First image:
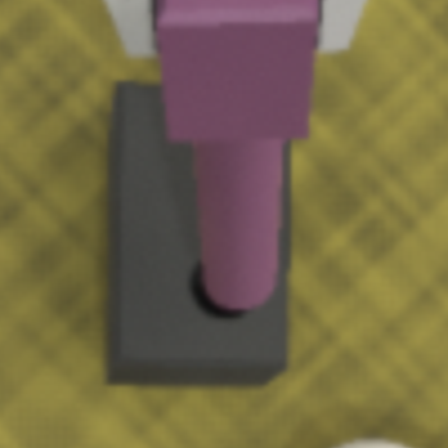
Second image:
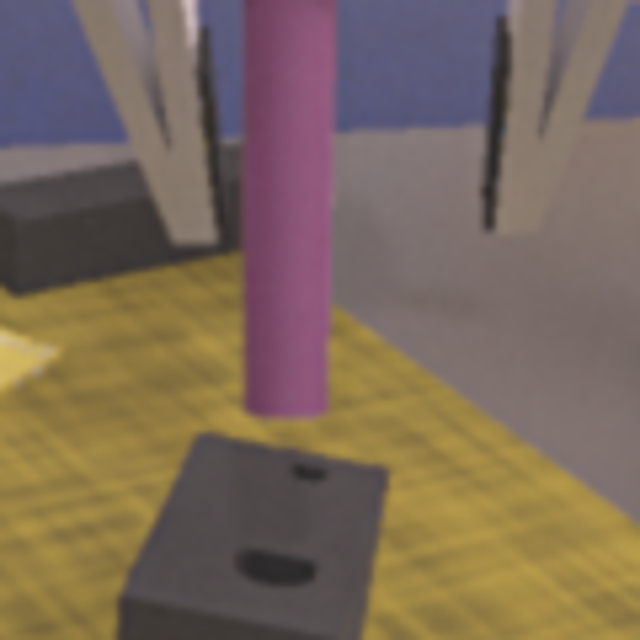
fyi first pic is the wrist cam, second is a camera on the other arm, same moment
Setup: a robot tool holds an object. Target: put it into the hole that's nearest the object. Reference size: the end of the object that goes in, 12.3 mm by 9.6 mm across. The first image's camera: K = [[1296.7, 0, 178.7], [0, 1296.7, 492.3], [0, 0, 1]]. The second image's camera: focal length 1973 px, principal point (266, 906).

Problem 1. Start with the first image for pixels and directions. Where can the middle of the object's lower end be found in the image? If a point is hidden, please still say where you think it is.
(239, 276)
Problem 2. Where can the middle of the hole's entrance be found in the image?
(224, 284)
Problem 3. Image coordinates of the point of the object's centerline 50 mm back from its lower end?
(238, 115)
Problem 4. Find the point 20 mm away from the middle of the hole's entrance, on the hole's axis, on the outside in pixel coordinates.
(239, 262)
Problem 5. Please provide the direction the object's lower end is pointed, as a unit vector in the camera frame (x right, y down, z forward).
[0.05, 0.26, 0.96]
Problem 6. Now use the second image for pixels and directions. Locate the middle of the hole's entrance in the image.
(275, 562)
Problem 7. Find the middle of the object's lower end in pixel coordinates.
(285, 410)
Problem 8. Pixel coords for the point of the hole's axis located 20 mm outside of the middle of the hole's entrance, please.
(291, 445)
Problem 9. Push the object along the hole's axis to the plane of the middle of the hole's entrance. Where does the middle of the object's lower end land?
(264, 573)
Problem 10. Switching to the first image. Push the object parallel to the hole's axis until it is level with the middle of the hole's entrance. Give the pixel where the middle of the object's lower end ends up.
(219, 305)
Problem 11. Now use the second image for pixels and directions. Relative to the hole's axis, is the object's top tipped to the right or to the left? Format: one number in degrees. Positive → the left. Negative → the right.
7
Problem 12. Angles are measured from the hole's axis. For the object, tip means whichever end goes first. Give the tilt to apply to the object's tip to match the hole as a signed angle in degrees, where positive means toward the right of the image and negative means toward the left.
-7°
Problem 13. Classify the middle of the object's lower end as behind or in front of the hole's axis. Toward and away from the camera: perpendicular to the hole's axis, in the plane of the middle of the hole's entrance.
In front
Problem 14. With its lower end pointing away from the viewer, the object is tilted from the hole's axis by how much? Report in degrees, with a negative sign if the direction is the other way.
-14
